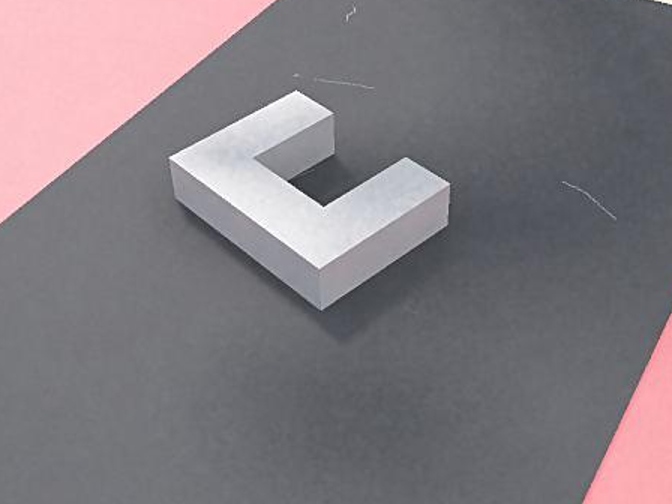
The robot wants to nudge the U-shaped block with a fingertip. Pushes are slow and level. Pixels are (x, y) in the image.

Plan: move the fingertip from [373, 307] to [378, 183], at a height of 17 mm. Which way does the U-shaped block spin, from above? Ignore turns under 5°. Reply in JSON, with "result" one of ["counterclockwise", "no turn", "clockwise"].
{"result": "counterclockwise"}
